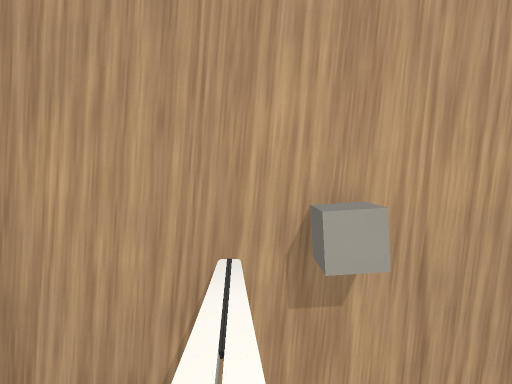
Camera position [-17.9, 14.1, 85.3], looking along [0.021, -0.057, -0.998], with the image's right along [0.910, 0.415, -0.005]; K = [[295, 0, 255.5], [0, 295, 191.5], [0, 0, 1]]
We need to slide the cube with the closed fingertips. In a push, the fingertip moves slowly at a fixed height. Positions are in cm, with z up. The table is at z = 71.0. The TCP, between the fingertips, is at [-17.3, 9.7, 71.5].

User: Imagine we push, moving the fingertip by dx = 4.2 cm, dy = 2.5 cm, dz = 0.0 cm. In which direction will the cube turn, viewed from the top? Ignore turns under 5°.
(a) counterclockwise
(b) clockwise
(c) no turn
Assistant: a

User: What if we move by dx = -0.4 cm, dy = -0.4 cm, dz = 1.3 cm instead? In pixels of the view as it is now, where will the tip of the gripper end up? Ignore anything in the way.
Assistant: [216, 275]

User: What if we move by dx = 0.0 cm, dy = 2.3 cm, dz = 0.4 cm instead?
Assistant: [250, 221]
